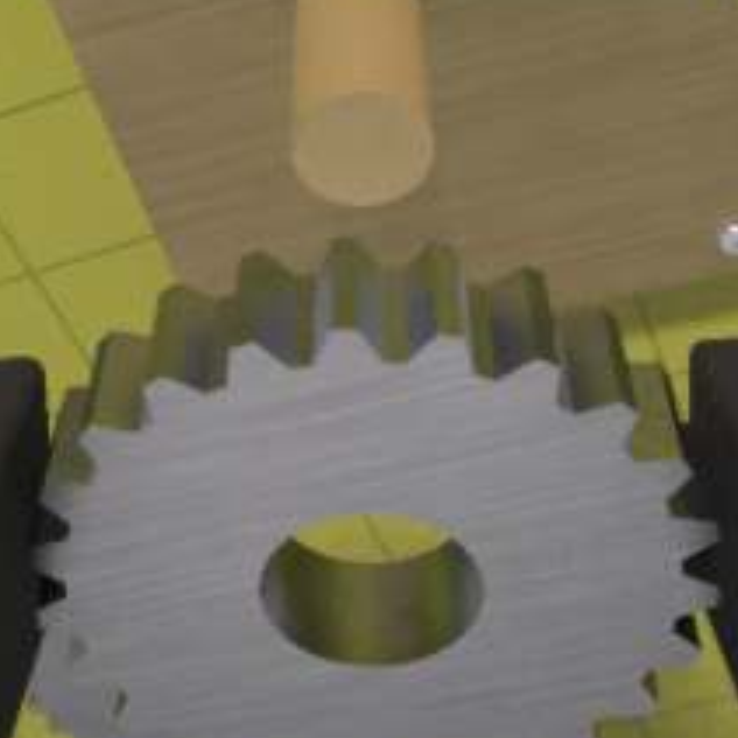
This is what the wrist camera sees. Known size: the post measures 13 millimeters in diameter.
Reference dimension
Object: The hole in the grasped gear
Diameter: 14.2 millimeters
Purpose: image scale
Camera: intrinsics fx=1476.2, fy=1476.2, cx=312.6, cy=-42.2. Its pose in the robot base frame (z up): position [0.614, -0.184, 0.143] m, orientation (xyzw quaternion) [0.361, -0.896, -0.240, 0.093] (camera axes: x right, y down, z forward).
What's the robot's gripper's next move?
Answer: It's lined up and straight, so guide it straight on.
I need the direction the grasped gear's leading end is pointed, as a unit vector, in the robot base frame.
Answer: [-0.03, 0.00, -1.00]
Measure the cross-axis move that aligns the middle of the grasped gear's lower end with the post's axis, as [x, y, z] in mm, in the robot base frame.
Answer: [-0.3, -0.1, 0.0]
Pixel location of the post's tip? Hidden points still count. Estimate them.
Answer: (362, 149)
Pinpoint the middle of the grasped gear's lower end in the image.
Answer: (370, 491)
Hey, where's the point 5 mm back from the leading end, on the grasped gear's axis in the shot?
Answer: (371, 552)
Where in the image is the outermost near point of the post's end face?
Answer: (360, 91)
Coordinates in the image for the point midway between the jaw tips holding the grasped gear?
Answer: (368, 464)
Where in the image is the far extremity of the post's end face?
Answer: (364, 206)
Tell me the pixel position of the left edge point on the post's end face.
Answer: (291, 152)
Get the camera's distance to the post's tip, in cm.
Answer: 13.5 cm
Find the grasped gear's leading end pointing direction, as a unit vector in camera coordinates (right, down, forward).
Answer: [0.03, -0.48, 0.88]
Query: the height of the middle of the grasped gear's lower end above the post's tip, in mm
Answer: 38.2 mm
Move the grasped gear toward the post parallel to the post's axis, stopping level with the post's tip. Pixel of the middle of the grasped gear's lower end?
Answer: (358, 148)
